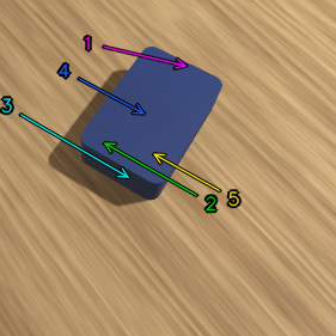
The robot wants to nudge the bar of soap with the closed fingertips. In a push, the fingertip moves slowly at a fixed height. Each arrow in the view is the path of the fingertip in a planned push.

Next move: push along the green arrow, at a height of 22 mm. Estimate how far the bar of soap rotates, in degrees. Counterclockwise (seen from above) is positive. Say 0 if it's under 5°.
-39
